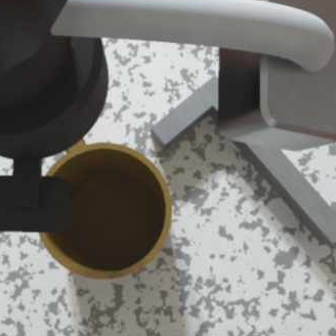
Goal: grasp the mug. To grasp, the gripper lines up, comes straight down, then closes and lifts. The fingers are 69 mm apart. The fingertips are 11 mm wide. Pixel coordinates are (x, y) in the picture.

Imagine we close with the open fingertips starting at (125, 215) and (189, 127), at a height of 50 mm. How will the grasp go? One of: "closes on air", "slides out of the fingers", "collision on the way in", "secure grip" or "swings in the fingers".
secure grip
